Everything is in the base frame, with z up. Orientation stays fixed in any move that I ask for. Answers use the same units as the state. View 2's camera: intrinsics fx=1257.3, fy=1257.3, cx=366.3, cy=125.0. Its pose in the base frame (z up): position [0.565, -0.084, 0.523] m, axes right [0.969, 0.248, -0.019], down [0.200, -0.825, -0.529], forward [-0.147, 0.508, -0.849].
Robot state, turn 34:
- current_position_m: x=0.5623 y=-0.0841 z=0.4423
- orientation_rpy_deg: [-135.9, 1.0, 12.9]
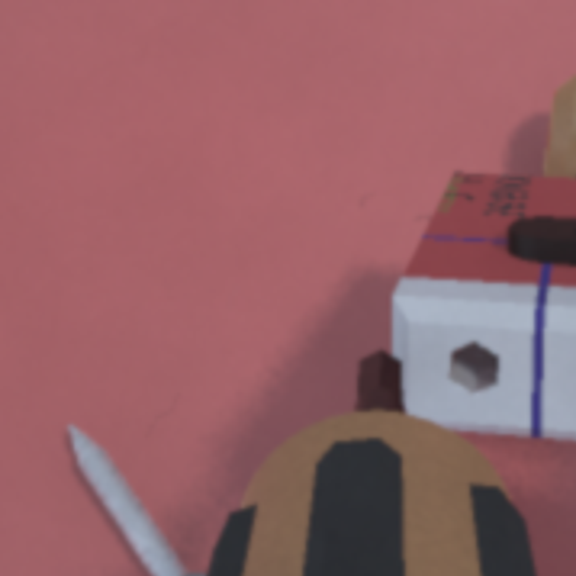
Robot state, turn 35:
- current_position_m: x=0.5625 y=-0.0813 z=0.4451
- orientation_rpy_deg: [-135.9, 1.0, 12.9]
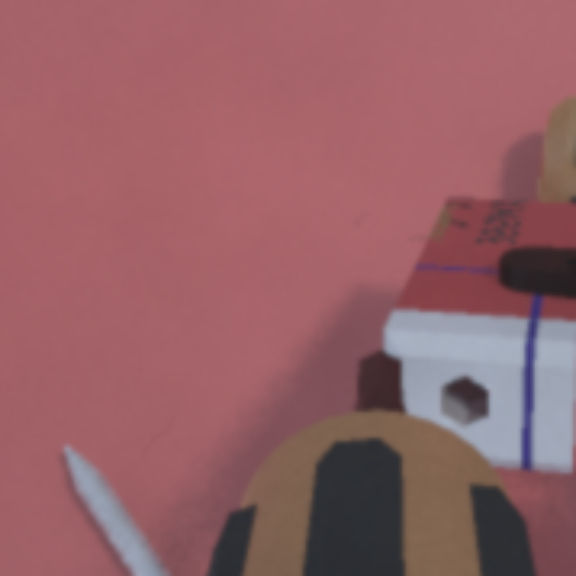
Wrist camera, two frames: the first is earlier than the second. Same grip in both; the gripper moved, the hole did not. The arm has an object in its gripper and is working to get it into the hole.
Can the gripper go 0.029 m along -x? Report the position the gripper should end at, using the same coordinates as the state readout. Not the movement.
x=0.5335 y=-0.0813 z=0.4451

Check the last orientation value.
[-135.9, 1.0, 12.9]
